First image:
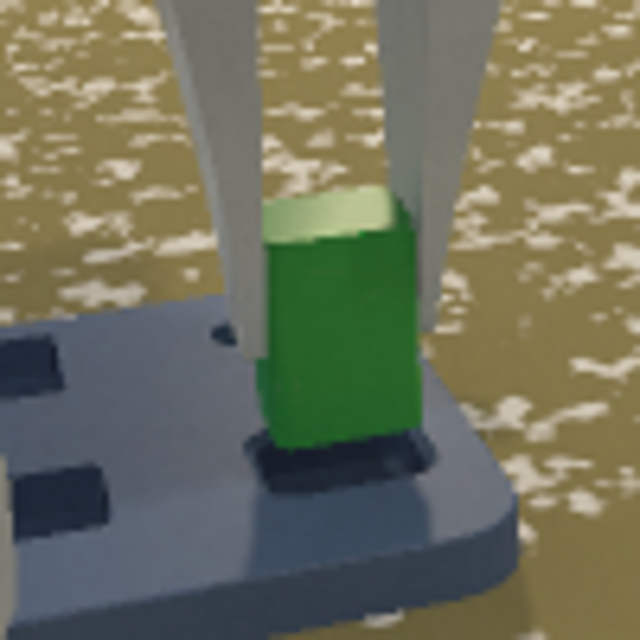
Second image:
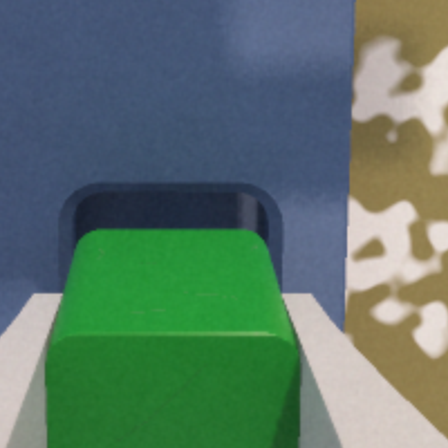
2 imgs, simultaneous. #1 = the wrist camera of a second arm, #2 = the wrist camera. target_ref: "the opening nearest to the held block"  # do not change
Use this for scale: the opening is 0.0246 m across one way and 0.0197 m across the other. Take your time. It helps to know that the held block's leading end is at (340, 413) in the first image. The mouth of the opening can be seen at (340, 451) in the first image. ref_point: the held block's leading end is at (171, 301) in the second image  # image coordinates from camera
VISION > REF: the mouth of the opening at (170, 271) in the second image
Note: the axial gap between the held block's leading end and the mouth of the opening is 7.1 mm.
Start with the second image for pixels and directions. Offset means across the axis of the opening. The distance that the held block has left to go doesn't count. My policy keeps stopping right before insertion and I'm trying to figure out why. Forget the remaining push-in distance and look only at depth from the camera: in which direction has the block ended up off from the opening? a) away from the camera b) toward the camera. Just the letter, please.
a

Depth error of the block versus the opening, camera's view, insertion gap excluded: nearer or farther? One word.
farther

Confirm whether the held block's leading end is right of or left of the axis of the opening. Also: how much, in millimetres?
0.1 mm right

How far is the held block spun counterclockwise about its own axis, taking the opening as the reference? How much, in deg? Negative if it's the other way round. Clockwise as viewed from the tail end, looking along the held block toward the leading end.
0

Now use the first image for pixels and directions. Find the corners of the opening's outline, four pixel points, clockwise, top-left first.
(249, 436), (400, 411), (434, 466), (274, 495)

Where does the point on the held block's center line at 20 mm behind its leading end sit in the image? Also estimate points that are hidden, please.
(332, 293)

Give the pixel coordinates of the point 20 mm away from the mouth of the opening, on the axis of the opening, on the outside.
(332, 333)

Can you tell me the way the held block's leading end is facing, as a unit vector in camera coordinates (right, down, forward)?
[0.04, 0.94, 0.35]

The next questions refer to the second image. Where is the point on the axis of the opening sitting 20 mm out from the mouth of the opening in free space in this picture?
(170, 331)

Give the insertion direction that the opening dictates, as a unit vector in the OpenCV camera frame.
[0.03, -0.20, 0.98]

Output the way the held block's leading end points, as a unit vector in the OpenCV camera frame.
[0.03, -0.20, 0.98]

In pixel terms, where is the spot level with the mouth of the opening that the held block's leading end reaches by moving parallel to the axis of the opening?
(171, 281)

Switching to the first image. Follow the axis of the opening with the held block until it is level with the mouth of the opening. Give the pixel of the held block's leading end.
(342, 455)

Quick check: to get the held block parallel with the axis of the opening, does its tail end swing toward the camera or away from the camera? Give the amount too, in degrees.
0°

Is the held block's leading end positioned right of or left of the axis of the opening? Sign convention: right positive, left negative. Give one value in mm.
0.4
